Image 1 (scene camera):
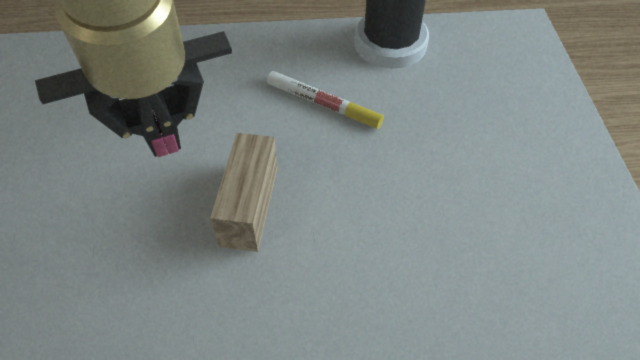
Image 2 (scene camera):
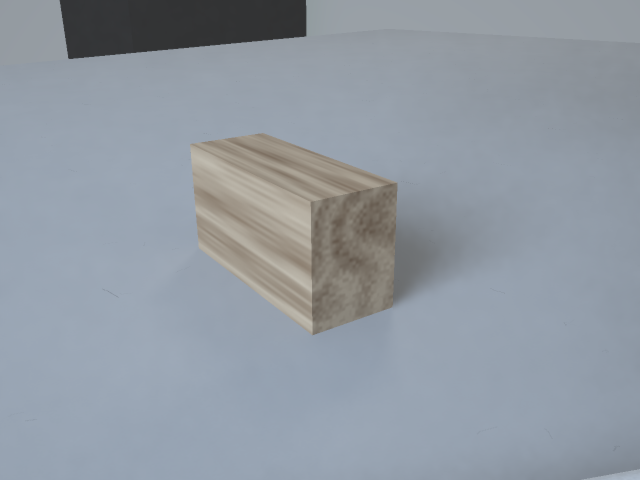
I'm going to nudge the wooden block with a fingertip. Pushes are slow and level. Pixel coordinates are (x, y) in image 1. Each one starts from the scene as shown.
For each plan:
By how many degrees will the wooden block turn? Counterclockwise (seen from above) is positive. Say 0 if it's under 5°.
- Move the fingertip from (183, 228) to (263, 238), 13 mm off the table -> 57
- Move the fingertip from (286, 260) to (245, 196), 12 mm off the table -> -27
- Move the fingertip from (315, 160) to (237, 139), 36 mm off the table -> 40
